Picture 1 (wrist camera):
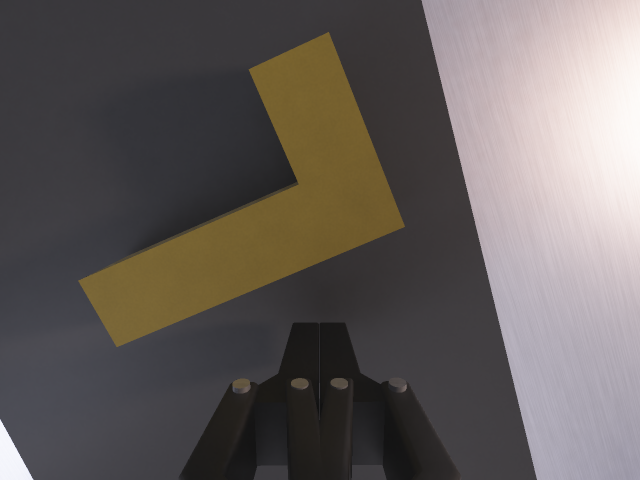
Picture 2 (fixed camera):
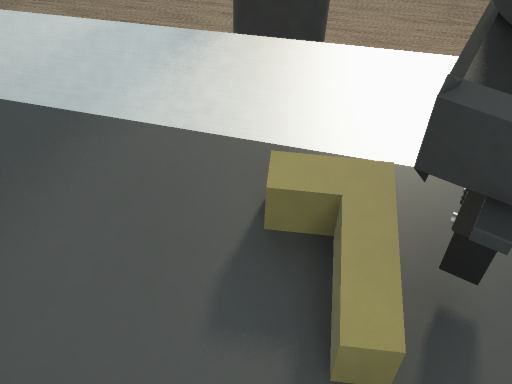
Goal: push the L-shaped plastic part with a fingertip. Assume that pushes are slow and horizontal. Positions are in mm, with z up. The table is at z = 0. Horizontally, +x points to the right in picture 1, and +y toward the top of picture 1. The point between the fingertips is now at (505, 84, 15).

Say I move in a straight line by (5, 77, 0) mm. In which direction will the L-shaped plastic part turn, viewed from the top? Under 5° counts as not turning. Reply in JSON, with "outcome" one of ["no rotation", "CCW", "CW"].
{"outcome": "CCW"}

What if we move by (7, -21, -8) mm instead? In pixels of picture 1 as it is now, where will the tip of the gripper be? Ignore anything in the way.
(336, 382)
